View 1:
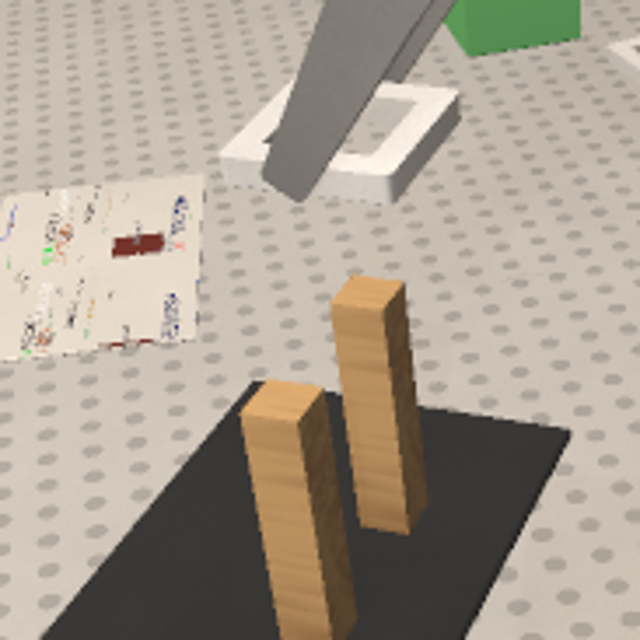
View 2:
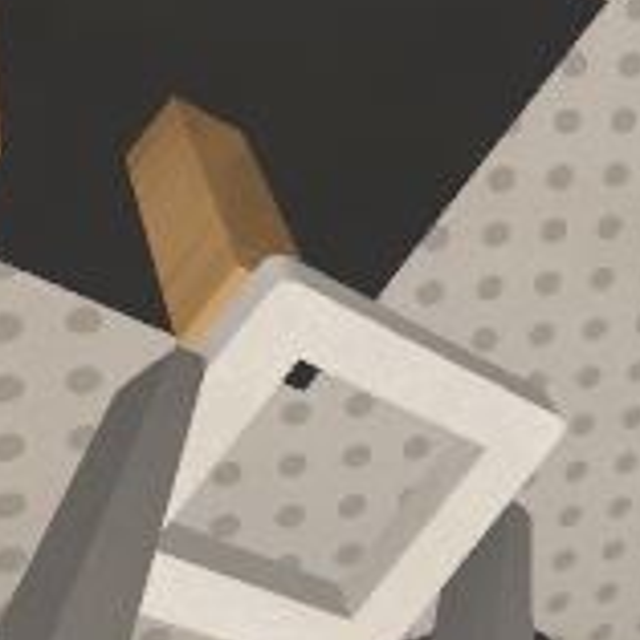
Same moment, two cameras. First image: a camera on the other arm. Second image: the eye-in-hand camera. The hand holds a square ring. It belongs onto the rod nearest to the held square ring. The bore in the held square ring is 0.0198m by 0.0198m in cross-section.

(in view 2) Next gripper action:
It's lined up and straight, so slide it straight on.
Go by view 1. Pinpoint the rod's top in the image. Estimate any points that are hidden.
(367, 292)
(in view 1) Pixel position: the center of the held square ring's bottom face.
(345, 151)
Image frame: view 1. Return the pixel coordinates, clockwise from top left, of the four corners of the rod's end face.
(352, 274), (404, 281), (382, 310), (329, 303)
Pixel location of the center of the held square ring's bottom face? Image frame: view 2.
(315, 461)
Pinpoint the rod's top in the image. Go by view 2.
(251, 324)
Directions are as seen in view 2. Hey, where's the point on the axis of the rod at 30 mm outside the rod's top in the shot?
(311, 484)
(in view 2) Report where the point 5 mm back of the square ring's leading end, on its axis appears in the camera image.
(325, 492)
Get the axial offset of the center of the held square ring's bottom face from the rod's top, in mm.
27.5 mm
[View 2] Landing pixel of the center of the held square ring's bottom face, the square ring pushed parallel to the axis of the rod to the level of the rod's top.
(260, 318)
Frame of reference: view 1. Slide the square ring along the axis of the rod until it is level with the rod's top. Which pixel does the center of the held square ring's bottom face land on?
(363, 290)
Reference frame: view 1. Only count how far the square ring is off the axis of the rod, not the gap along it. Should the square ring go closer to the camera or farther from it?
Closer
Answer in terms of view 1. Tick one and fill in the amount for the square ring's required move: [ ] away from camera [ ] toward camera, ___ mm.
Toward camera, 0.7 mm
